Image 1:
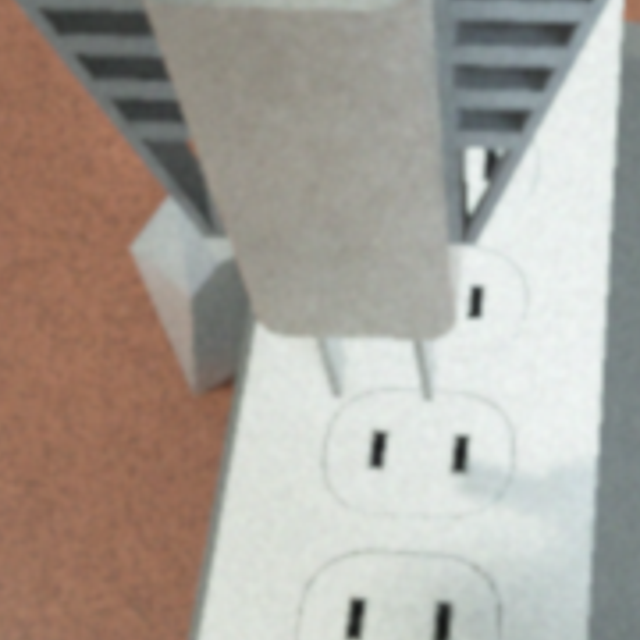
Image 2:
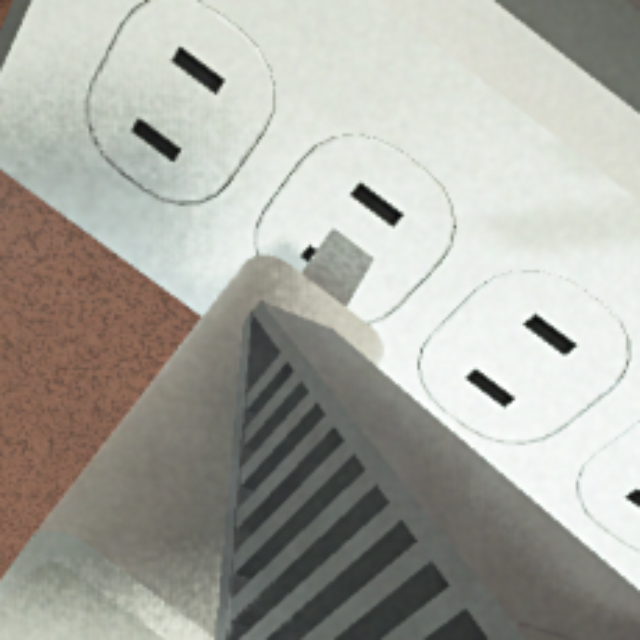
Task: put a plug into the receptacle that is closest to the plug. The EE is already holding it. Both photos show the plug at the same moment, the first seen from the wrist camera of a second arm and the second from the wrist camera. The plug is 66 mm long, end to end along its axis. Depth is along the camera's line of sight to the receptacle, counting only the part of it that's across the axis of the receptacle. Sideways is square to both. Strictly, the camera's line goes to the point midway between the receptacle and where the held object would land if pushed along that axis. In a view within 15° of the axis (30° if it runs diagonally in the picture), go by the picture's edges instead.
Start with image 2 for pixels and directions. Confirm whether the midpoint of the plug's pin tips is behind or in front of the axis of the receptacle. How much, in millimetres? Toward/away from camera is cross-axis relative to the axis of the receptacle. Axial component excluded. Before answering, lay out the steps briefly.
Image 2: tip at [323, 280], receptacle at [350, 236]
Image 1: tip at [385, 382], receptacle at [419, 451]
Let g be the gap along the axis, d the offset away from image 2's camera, and s the offset to the right in image 2
s ≈ -0.3 mm
In image 2 it looks 6.3 mm out along the axis: 0.53 g + 0.85 d = 6.3
In image 1 it looks 9.9 mm out along the axis: 0.59 g - 0.06 d + 0.8 s = 9.9
Solving: g = 16.9 mm, d = -3.1 mm
Final answer: 3.1 mm in front
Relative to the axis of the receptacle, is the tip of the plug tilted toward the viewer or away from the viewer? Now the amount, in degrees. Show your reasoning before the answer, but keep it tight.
If it were straight, the plug would be seen about 35° from end-on
It's seen about 34° from end-on
Its back end leans 35 - 34 = 1° toward the viewer, so its tip points away from the viewer
Final answer: 1° away
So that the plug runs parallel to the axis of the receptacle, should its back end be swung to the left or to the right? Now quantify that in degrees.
2° right
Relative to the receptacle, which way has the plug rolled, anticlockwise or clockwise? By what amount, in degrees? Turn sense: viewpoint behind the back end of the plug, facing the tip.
1° anticlockwise
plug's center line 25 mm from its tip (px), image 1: [355, 253]
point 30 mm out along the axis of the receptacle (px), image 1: [396, 312]
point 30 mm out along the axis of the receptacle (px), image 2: [283, 357]
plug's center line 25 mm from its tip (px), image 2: [253, 390]
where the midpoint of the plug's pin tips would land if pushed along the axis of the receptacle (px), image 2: [358, 218]
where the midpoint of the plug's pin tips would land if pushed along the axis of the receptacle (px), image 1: [399, 455]
